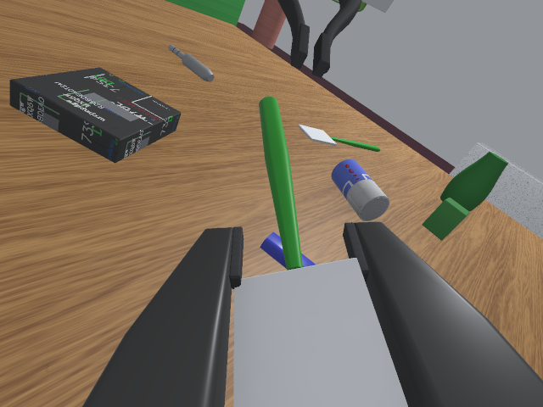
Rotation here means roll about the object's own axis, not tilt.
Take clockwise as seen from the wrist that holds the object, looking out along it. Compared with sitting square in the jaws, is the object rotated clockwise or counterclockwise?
counterclockwise
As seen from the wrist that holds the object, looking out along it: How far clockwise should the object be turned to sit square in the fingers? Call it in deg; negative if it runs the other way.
10
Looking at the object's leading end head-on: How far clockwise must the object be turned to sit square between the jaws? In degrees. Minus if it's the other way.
-10
